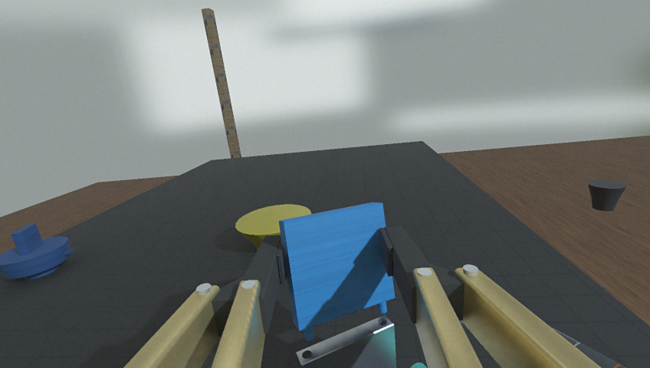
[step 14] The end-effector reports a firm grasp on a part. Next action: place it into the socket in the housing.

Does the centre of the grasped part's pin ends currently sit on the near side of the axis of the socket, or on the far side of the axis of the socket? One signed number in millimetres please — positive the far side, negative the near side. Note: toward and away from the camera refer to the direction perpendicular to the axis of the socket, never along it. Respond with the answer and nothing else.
4

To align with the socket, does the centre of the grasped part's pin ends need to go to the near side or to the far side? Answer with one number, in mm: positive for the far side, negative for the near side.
-4

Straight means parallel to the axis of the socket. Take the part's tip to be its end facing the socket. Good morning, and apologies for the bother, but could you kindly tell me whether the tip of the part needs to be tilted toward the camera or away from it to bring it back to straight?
Away

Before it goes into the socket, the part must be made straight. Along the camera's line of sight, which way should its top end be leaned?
Toward the camera

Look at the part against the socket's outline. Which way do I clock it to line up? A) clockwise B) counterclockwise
A

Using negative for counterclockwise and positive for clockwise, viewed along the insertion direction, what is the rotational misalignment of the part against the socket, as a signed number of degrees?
-2°

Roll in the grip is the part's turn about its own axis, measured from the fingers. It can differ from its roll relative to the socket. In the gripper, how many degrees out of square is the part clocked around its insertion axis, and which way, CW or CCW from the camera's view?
24° CCW

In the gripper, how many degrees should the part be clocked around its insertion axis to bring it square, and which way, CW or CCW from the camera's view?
24° CW
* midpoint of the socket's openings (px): (346, 337)
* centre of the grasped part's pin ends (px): (348, 325)
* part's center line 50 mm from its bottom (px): (333, 219)
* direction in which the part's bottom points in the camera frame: [0.14, 0.99, 0.04]
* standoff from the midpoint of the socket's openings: 3 mm
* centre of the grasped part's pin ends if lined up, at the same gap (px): (345, 332)
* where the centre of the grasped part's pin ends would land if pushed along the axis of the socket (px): (348, 330)
